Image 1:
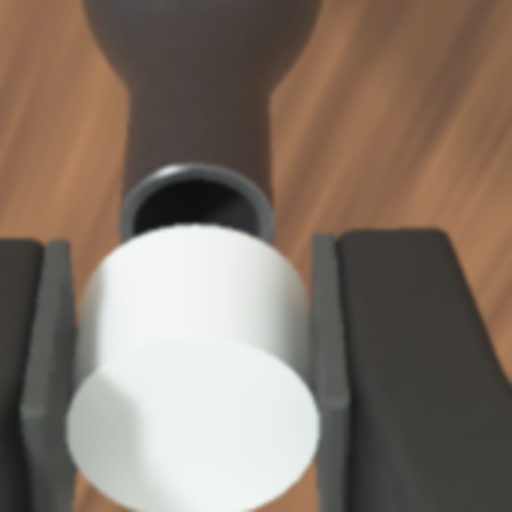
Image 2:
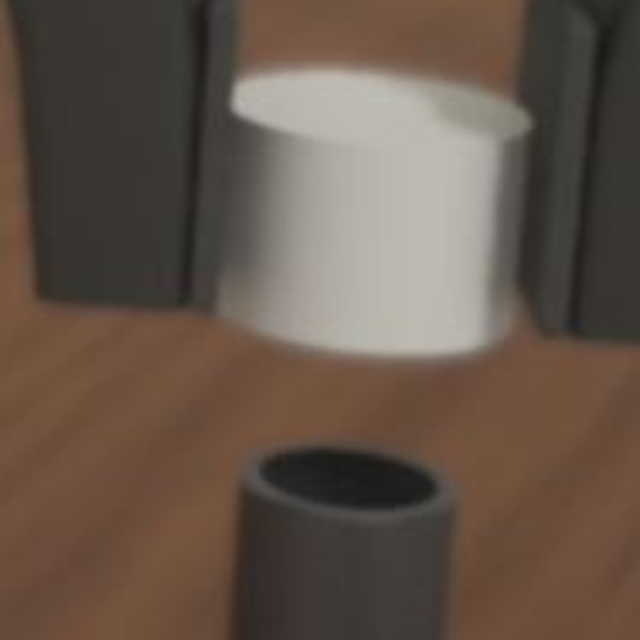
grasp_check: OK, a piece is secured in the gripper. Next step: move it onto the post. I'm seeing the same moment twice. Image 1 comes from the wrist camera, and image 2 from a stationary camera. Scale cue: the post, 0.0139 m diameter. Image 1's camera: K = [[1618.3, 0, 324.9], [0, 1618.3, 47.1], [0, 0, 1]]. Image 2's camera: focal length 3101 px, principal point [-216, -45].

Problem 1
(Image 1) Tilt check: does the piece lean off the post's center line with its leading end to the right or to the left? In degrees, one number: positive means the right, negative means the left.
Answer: 0

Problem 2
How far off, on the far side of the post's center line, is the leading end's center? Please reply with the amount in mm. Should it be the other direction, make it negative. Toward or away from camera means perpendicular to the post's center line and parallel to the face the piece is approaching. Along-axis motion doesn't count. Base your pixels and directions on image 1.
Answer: 0.1

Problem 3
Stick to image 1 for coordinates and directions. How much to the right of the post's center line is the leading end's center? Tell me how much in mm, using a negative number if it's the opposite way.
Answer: 0.1

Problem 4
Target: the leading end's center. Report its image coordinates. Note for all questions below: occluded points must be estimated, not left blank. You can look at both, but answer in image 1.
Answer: [196, 315]

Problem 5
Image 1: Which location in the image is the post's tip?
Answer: [196, 229]

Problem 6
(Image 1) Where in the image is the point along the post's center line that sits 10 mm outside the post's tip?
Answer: [194, 304]

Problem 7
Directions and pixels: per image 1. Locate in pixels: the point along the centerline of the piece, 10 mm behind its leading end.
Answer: [194, 401]

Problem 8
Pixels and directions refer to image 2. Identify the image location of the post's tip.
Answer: [348, 478]

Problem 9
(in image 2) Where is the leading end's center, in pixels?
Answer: [359, 309]

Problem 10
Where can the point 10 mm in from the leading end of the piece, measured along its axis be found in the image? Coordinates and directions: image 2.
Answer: [372, 158]

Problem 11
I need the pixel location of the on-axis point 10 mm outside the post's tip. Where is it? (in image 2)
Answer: [360, 329]

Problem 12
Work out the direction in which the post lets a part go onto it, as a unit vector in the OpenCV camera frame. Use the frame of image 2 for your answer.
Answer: [-0.04, 0.98, 0.19]

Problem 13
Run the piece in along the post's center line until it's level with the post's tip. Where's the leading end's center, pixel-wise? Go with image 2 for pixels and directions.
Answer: [346, 477]

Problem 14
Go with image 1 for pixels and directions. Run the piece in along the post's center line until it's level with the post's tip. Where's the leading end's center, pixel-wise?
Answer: [198, 230]
